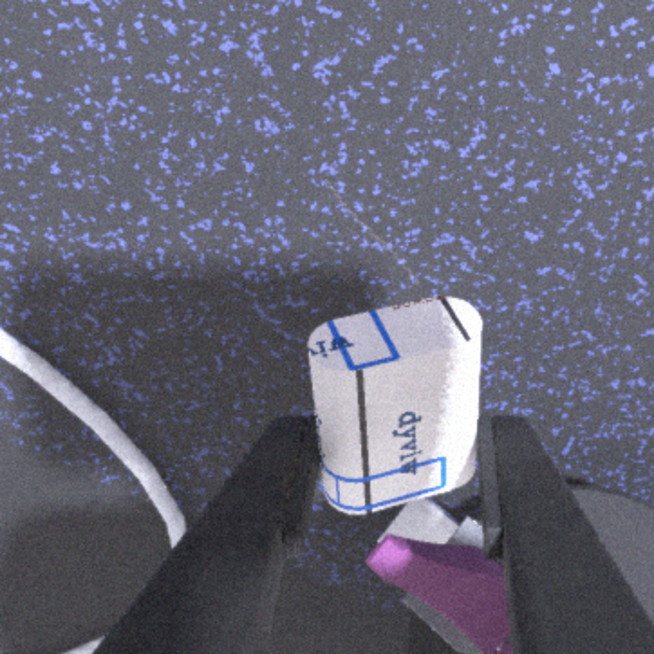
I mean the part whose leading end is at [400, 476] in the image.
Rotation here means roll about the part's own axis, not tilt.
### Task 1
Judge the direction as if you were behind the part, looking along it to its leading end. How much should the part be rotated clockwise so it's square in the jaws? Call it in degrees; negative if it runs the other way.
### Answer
20.7
